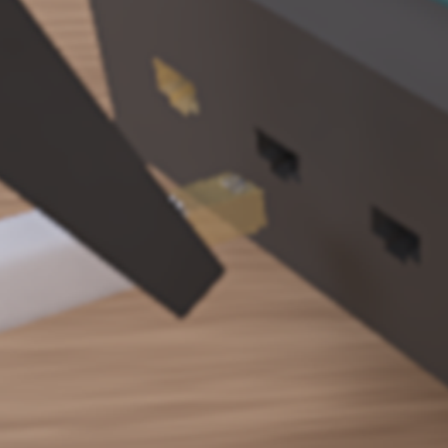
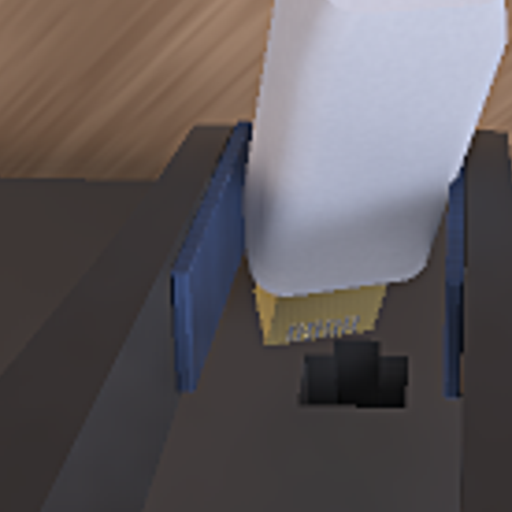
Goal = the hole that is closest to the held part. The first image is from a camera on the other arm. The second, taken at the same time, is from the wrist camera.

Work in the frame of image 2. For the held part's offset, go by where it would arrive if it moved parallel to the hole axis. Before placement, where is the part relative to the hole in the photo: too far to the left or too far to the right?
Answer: It's too far to the left.
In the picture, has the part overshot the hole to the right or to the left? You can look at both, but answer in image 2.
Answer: It has overshot to the left.
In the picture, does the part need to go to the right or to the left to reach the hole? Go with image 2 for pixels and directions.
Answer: It needs to go to the right.
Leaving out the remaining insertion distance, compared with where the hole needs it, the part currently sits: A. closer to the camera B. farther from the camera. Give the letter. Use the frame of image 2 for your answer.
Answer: B
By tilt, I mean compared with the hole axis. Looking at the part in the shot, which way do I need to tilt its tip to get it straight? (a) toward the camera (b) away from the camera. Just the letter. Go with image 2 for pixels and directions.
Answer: a
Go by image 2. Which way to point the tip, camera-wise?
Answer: Toward the camera.
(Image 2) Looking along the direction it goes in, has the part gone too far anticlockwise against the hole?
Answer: Yes
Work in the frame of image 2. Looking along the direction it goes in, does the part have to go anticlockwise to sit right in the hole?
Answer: No
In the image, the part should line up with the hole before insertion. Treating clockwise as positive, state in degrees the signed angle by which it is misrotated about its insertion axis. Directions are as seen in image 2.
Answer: -18°
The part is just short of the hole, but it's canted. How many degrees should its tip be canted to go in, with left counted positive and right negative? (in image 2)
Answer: -10°
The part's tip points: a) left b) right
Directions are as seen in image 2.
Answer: a
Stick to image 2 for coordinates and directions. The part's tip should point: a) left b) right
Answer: b
